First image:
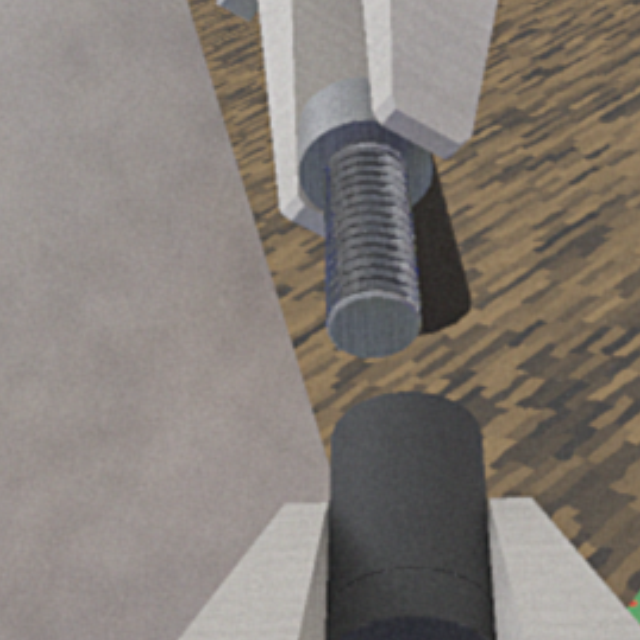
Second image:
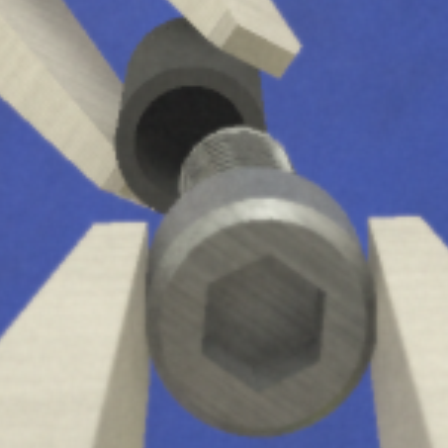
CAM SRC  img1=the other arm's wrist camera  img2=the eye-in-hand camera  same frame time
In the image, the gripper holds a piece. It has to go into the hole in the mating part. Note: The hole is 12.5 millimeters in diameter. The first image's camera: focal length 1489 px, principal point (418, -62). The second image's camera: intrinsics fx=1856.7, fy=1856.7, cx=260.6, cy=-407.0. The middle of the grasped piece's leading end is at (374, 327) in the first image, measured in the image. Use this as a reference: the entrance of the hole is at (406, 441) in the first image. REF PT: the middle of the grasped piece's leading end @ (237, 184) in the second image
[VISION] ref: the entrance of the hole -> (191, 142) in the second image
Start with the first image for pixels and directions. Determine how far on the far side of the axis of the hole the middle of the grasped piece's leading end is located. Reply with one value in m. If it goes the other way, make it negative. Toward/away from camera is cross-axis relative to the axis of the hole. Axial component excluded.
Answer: 0.0032
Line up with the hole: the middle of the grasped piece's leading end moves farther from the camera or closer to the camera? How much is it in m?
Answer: 0.0032 m closer
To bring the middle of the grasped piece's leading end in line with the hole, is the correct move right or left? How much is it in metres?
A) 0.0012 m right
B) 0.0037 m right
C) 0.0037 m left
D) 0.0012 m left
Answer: B
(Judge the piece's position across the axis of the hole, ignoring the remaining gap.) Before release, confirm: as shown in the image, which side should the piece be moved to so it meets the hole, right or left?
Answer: Right
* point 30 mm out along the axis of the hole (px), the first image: (402, 245)
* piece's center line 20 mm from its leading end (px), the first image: (368, 214)
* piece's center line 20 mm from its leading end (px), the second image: (249, 247)
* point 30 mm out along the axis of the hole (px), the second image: (189, 233)
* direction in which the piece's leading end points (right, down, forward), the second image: [-0.06, 0.04, 1.00]
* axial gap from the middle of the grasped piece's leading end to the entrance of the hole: 0.0193 m
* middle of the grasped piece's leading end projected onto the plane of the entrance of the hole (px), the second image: (234, 131)
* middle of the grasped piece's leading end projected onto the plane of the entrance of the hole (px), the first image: (373, 460)
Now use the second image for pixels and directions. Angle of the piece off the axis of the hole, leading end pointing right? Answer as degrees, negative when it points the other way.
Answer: -2
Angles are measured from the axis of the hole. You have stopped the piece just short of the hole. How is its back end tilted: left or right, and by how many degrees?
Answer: Right, 2°
